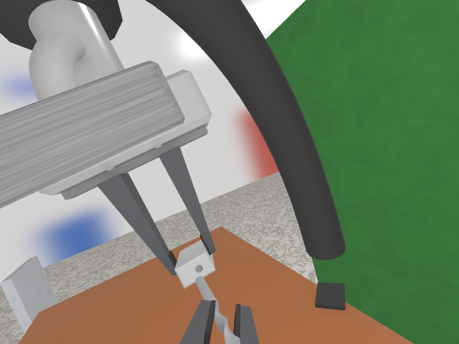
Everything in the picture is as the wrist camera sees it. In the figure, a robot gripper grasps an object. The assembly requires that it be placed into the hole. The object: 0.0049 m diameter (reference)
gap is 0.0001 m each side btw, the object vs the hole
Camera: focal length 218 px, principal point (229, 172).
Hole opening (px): (199, 268)
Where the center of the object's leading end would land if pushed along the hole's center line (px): (199, 265)
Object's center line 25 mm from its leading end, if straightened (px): (199, 302)
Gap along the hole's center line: 24 mm
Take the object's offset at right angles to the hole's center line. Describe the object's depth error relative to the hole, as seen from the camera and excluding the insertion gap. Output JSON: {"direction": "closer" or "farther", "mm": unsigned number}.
{"direction": "closer", "mm": 2}
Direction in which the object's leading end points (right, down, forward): [-0.34, 0.08, 0.94]
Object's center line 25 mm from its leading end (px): (210, 300)
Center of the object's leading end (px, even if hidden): (199, 280)
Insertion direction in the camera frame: [-0.14, 0.07, 0.99]
